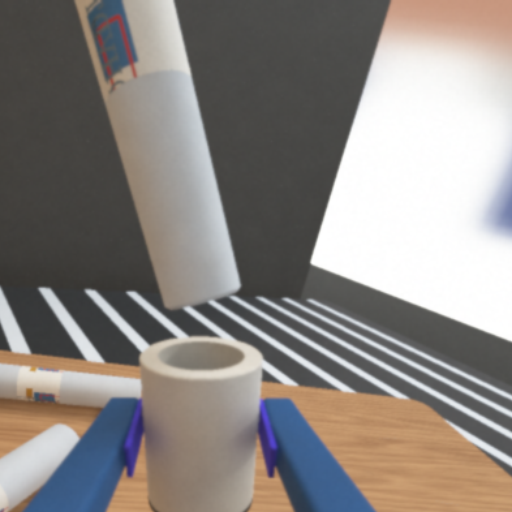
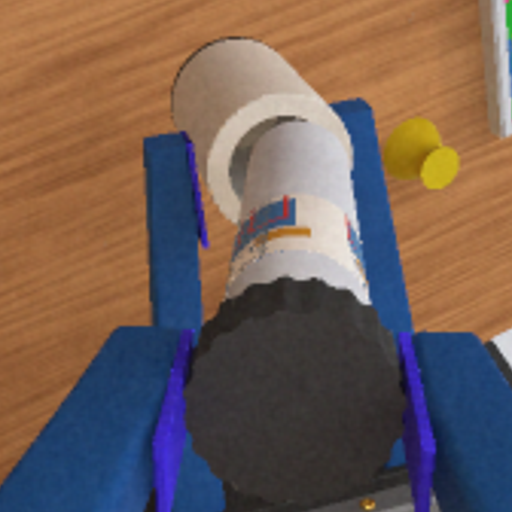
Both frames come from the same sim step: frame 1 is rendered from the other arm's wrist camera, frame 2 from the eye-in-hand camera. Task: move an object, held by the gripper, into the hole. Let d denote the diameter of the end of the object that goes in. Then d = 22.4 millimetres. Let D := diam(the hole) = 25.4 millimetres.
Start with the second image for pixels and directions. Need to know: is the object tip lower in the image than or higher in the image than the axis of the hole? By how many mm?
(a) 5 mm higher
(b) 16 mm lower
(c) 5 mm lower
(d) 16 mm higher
a
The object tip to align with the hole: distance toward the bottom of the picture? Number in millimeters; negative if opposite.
5
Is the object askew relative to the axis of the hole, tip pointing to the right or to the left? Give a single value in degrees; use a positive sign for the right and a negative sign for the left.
16.2
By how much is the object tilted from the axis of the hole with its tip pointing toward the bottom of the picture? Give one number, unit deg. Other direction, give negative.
6.0
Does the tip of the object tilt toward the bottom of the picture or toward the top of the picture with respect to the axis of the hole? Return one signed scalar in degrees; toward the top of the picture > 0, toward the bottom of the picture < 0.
-6.0
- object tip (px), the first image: (203,299)
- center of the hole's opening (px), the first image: (201,354)
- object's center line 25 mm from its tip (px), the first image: (179,208)
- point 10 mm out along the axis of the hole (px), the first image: (201,321)
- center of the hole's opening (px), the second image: (281,167)
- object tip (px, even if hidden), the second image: (298,169)
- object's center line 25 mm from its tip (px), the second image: (298,205)
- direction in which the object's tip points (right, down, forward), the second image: [-0.01, -0.42, 0.91]
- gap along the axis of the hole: 15 mm
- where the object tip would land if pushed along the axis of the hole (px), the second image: (281,146)
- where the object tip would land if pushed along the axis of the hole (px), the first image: (203,348)
